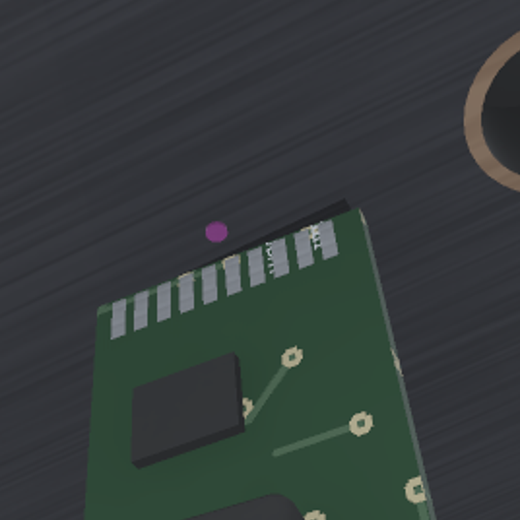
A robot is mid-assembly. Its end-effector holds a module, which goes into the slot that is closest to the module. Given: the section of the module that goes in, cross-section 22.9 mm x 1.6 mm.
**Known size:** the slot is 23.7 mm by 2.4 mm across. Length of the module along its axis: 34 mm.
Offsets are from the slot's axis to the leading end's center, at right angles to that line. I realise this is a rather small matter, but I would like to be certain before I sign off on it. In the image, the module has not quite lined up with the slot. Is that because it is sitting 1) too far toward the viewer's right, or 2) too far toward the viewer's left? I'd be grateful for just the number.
2
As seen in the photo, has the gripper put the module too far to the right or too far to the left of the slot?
It has put it too far to the left.
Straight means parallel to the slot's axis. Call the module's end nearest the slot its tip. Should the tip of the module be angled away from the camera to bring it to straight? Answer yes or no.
yes
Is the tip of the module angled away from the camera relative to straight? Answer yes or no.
no
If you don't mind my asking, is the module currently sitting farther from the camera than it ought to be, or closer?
closer
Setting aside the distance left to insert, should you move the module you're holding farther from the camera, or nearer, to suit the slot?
Farther
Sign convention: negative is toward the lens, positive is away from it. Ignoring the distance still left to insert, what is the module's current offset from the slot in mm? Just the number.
-9
